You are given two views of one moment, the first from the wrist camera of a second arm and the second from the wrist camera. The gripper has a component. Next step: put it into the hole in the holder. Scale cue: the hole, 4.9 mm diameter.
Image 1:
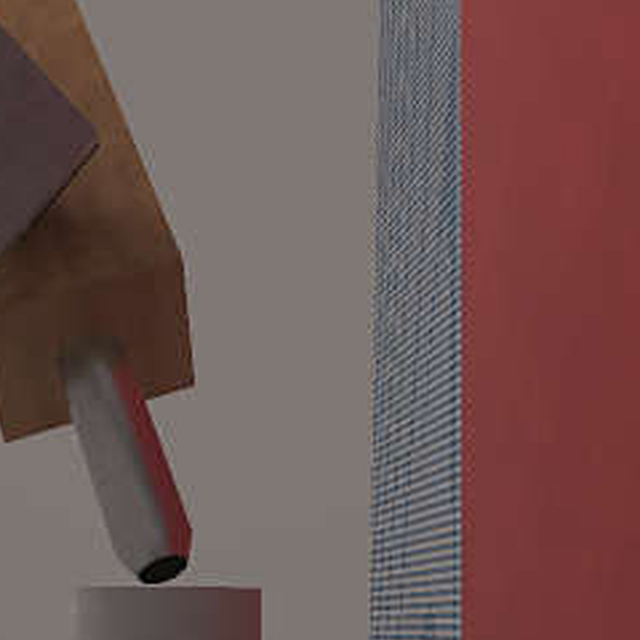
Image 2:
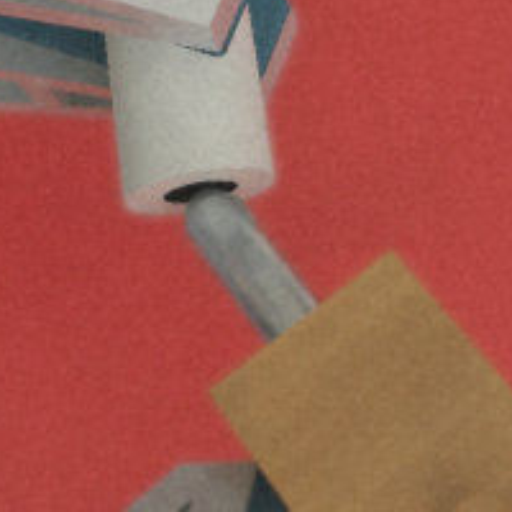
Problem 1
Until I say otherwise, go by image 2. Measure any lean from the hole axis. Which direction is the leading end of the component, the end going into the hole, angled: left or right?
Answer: left
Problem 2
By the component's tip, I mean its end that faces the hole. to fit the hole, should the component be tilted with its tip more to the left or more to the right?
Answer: right
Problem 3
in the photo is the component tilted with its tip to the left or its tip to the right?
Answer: left
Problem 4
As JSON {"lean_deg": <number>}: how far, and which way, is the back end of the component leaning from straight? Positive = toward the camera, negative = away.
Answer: {"lean_deg": 23}
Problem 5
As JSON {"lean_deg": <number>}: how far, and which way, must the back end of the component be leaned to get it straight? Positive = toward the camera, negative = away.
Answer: {"lean_deg": -23}
